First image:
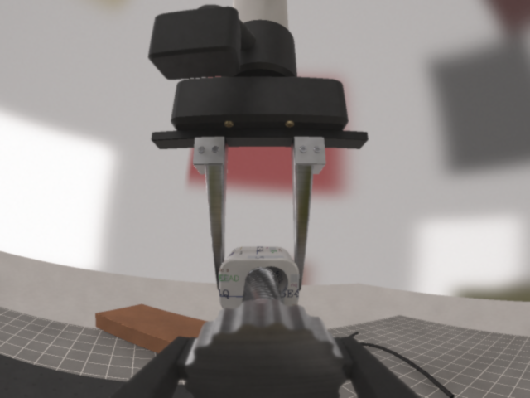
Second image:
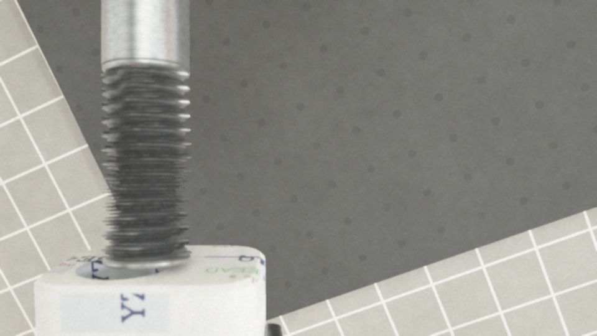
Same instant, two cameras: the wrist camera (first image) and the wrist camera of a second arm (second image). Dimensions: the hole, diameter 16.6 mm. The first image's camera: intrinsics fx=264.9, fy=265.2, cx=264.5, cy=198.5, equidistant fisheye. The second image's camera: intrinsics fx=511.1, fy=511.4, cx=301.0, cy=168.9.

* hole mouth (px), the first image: (271, 283)
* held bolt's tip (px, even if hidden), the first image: (261, 281)
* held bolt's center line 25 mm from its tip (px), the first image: (262, 305)
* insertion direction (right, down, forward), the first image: [-0.01, 0.05, 1.00]
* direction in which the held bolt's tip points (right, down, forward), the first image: [-0.03, -0.07, 1.00]
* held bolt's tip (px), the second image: (147, 262)
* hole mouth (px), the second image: (124, 266)
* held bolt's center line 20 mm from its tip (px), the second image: (147, 152)
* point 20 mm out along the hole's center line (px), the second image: (121, 157)
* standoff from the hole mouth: 1.0 mm
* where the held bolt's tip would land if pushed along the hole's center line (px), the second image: (147, 267)
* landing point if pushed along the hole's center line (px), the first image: (261, 281)
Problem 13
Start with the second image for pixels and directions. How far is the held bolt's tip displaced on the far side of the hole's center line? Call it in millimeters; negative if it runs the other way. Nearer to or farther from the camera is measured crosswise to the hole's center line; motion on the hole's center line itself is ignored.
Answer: -2.2
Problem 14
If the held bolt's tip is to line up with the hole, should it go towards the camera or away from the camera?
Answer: away
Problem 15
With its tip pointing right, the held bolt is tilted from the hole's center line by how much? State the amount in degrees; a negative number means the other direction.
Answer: -1.3
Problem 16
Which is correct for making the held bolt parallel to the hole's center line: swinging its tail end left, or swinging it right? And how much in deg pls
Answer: 1.3 degrees left
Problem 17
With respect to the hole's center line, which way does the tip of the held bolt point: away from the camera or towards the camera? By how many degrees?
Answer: 6.7 degrees towards
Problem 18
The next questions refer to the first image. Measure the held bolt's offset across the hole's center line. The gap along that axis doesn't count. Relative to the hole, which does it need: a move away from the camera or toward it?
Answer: away
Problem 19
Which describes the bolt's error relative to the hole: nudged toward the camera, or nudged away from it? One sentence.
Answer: It's nudged toward the camera.
